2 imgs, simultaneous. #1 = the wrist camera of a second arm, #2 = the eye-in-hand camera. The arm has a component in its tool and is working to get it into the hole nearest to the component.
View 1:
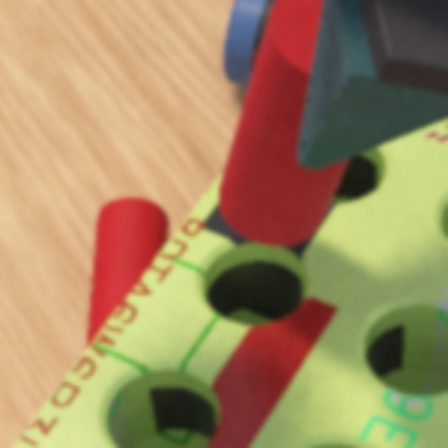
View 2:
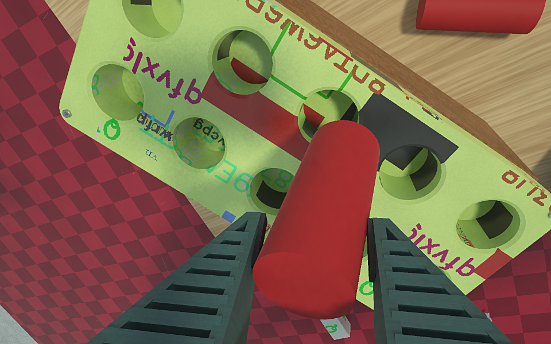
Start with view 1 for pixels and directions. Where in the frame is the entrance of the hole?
(255, 279)
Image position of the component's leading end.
(271, 200)
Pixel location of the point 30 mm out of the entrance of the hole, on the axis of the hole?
(247, 193)
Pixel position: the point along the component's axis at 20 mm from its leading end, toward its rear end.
(289, 149)
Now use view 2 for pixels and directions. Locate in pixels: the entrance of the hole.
(327, 121)
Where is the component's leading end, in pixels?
(344, 150)
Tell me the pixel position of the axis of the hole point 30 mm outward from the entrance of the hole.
(325, 145)
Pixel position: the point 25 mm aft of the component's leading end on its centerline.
(330, 194)
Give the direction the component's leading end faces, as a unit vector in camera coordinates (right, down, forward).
[0.32, -0.60, 0.74]
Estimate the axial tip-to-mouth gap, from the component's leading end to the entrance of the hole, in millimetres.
19.8 mm
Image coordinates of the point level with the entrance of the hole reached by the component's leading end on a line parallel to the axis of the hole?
(343, 133)
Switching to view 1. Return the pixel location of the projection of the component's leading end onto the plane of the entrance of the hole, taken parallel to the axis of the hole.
(275, 256)
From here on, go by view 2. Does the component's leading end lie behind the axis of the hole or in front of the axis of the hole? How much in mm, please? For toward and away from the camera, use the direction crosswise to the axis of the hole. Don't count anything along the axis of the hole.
Behind, 5.5 mm
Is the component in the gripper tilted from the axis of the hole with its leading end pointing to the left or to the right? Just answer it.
Right
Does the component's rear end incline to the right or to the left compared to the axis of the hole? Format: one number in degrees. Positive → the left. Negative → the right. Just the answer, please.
10
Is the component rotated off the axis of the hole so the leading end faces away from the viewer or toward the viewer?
Toward
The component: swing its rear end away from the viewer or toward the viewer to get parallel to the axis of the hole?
Toward
